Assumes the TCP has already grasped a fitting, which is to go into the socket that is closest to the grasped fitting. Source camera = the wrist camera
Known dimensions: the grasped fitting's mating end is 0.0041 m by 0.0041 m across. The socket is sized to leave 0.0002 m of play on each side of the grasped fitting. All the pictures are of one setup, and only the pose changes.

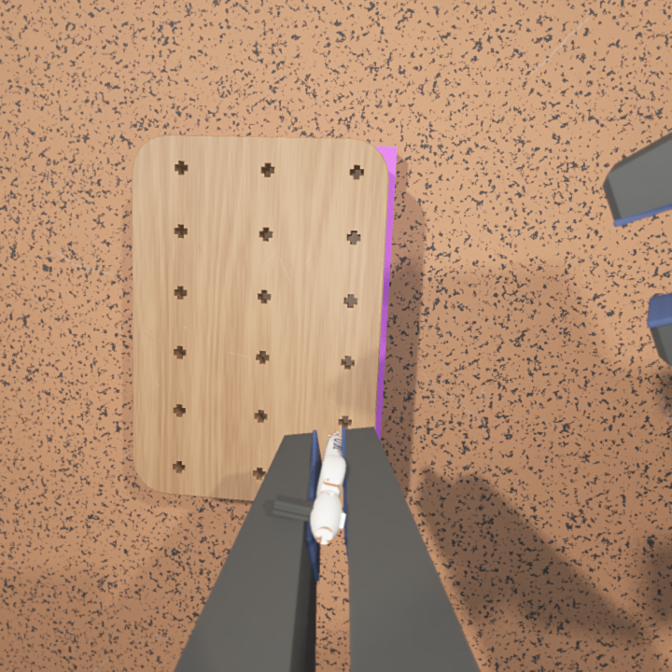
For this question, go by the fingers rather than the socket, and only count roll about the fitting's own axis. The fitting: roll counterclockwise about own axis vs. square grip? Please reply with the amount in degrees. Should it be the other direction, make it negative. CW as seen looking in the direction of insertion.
-18
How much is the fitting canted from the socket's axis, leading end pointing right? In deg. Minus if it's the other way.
-3
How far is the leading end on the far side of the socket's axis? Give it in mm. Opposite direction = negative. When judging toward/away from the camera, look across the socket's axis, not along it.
-3.6

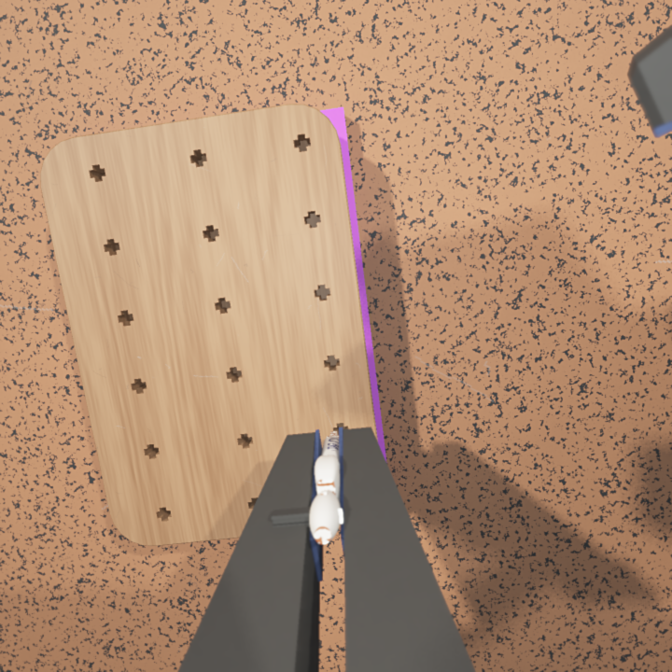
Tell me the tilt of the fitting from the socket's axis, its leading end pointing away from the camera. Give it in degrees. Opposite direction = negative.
2
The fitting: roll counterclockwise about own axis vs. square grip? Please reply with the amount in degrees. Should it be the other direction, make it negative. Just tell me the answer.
0
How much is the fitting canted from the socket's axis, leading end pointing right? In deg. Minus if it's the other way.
0
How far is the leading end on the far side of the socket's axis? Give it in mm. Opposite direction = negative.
-0.3

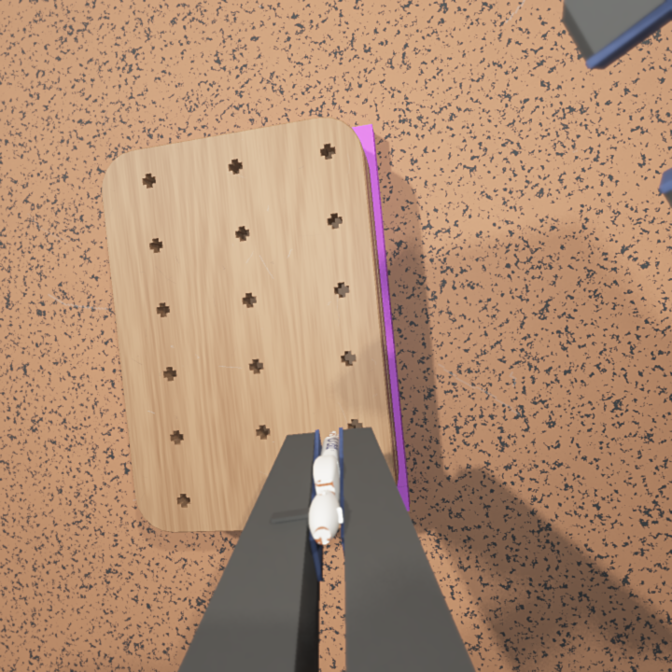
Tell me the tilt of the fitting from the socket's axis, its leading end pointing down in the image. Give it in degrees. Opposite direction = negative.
-4
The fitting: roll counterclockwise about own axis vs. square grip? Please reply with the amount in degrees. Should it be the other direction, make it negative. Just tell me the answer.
3
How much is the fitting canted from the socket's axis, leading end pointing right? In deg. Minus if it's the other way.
-8
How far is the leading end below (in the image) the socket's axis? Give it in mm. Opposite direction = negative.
1.1

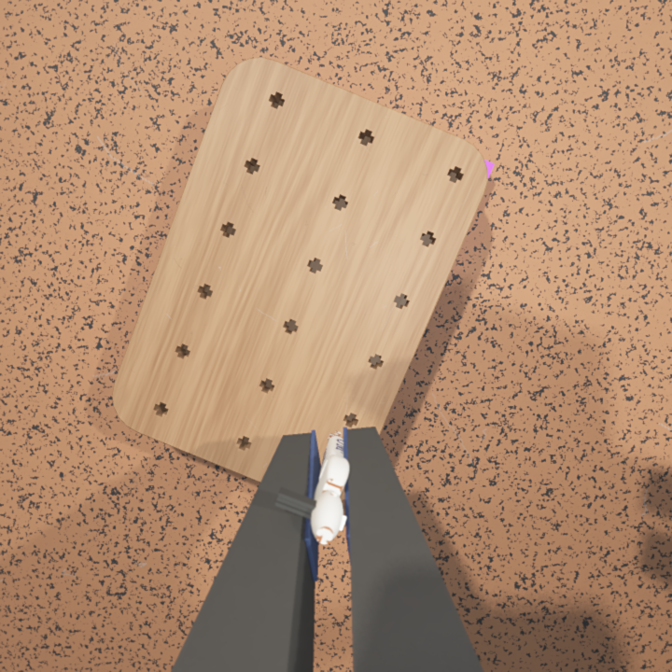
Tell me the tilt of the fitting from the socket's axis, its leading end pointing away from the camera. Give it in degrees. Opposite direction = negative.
0
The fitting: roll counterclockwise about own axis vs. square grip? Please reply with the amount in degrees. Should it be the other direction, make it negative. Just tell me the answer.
-27
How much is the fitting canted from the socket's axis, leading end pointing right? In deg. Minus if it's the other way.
0
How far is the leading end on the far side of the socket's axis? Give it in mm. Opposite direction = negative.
-0.3

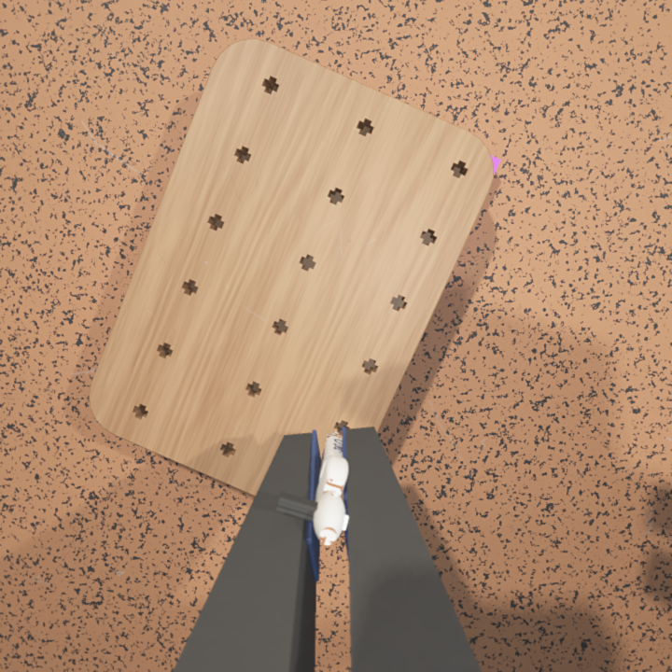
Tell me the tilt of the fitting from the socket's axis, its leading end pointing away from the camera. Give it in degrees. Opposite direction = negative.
0
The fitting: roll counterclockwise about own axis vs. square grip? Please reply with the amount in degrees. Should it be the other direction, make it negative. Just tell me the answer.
-24
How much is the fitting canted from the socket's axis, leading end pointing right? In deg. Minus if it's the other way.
-1

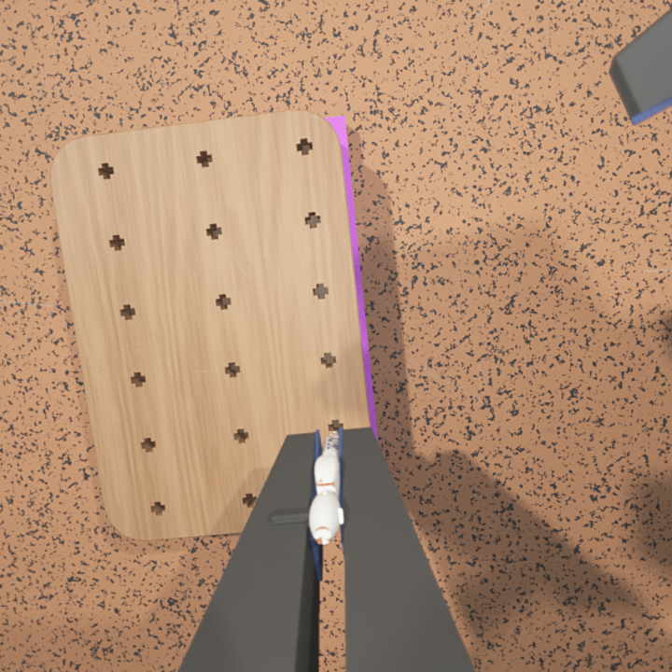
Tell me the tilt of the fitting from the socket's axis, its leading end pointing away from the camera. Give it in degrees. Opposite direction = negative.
0
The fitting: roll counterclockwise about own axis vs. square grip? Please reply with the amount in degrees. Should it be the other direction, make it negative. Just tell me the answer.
0
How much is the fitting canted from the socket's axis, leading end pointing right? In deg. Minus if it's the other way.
0
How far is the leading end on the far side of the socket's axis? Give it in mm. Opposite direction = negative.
0.0
